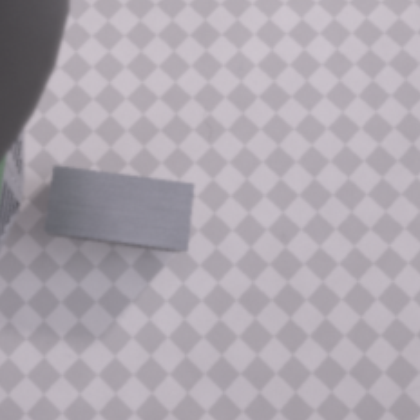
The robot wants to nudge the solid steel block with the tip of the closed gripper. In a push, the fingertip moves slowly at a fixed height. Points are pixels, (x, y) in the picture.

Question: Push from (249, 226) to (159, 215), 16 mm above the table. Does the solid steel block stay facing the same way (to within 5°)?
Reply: Yes
